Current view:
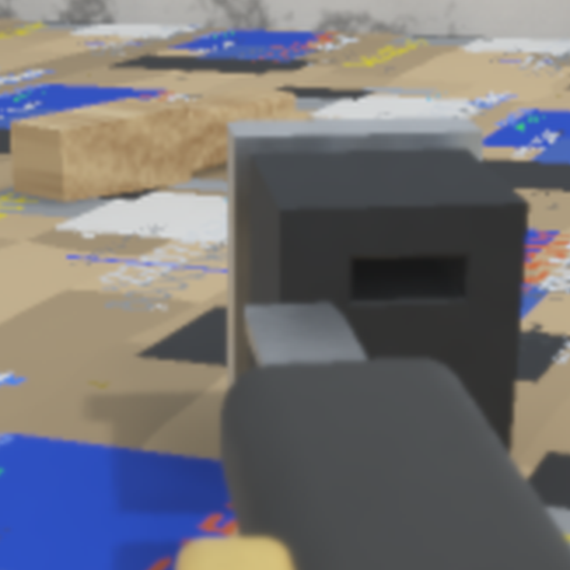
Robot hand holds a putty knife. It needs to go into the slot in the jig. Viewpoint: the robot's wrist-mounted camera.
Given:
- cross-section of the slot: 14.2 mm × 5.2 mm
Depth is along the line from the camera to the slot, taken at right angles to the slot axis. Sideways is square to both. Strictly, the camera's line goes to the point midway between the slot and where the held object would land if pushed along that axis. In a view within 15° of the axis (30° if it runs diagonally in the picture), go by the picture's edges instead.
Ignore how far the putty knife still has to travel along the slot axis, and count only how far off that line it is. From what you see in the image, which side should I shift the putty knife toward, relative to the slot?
The right
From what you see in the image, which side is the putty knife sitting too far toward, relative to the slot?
The left
